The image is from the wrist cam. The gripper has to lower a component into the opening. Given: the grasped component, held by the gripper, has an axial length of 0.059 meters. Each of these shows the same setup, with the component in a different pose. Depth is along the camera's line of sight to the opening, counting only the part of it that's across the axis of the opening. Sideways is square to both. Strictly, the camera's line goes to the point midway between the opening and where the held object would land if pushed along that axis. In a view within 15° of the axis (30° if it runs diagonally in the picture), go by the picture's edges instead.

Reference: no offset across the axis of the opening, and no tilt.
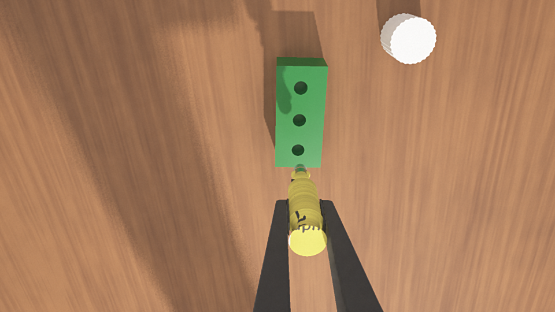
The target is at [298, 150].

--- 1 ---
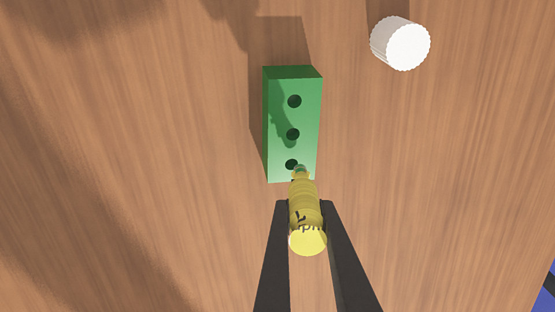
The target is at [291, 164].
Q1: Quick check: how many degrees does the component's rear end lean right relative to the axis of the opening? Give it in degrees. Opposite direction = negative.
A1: -8

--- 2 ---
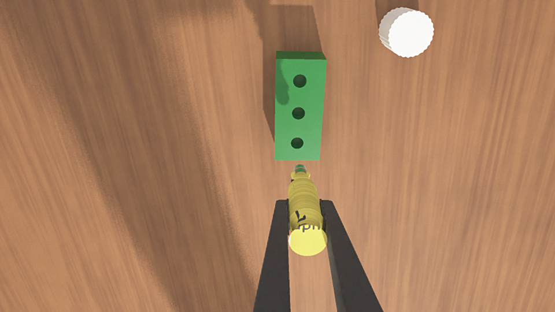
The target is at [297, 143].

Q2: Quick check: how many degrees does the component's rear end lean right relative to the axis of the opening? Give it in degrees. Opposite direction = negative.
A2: 0

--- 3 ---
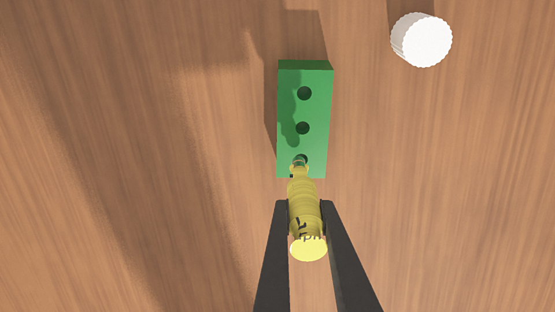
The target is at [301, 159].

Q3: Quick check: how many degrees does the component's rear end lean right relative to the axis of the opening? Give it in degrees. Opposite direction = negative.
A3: 1

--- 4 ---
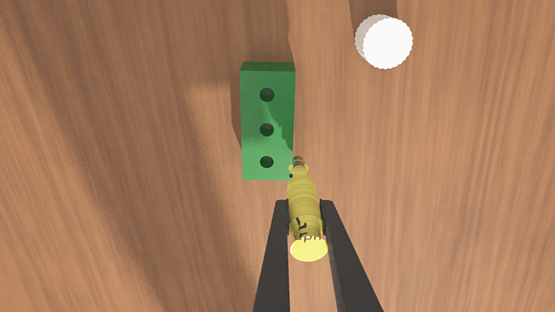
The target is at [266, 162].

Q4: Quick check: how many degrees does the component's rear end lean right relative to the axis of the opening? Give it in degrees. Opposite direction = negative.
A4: 2

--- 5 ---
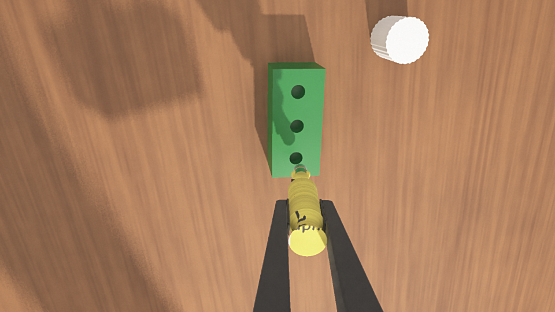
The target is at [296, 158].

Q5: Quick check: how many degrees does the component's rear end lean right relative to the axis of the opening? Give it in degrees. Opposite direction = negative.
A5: -9

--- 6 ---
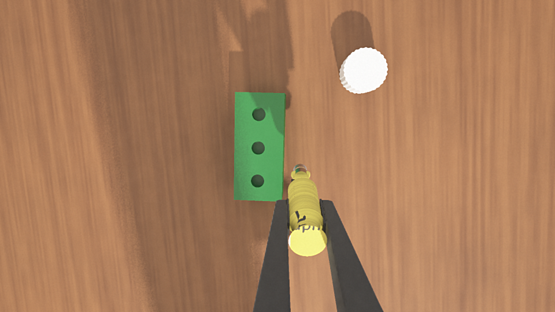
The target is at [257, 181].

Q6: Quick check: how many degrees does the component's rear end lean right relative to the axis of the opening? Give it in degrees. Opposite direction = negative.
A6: 3

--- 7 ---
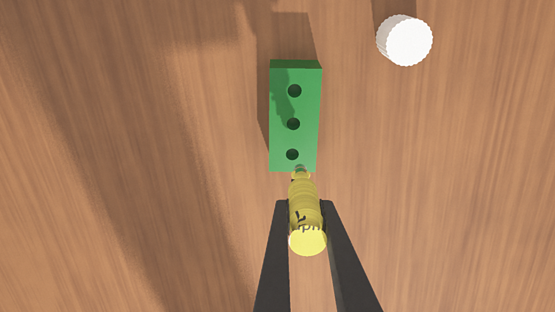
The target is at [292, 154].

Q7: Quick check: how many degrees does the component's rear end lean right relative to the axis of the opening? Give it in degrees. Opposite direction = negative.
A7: -1
